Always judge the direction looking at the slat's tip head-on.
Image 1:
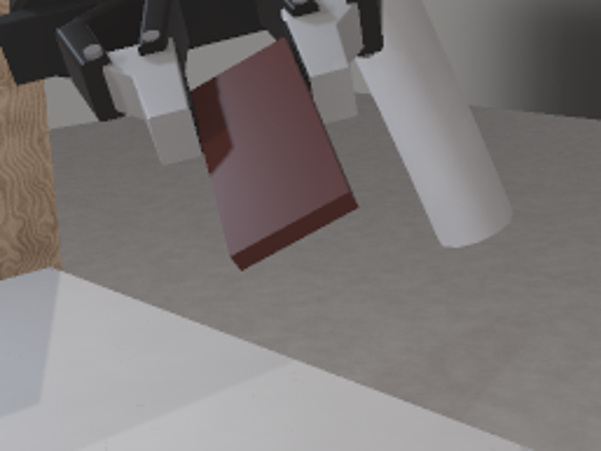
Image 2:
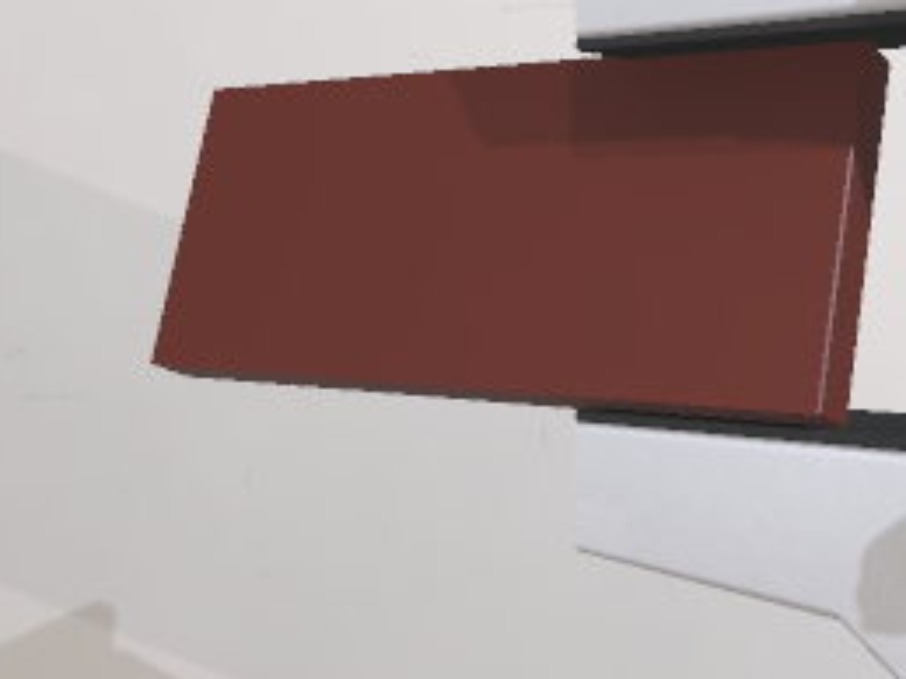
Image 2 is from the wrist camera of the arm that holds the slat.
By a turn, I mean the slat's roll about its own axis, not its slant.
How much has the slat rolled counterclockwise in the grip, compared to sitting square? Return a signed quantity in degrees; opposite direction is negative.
18
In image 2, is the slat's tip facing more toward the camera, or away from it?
Away
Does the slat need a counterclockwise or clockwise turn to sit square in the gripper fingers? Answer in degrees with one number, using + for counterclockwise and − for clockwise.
-18
